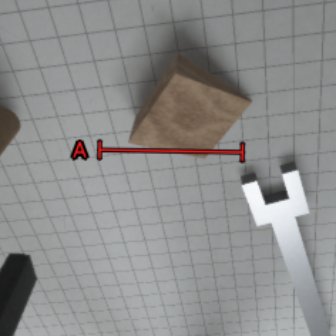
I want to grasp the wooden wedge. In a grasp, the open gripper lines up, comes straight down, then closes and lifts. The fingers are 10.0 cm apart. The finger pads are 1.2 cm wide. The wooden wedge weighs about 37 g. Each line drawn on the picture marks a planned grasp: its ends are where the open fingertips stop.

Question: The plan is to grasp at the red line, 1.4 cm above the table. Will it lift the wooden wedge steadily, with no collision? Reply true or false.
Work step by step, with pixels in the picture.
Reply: Open fingertips: [99, 149] and [242, 152]
Way in: clear.
The fingers overlap it by 0.7 cm from their tips.
They meet a corner or a slope.
That's too steep for friction to hold.
Answer: false
